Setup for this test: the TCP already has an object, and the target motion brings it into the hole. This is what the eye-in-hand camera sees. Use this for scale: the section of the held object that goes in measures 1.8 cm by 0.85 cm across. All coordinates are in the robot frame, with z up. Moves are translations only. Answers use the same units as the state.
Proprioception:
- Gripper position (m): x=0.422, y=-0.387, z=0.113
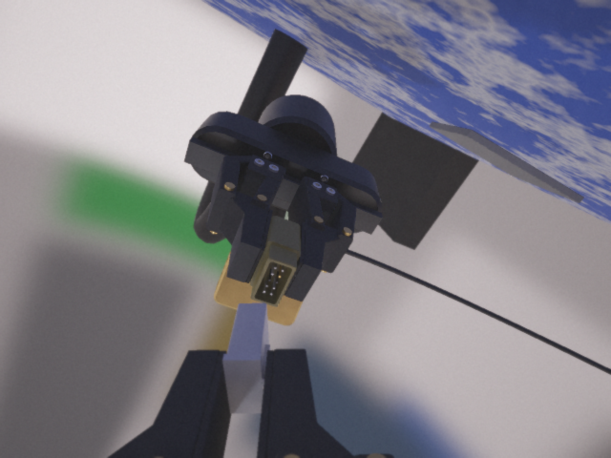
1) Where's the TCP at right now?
x=0.422, y=-0.387, z=0.113
